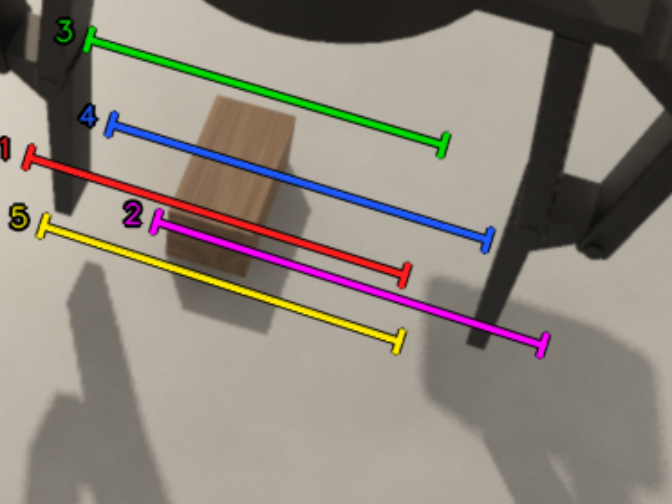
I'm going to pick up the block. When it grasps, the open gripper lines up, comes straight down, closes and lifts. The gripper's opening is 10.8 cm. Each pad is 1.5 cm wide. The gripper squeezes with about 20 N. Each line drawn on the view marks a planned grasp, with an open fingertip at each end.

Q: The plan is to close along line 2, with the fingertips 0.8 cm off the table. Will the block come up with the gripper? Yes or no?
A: No
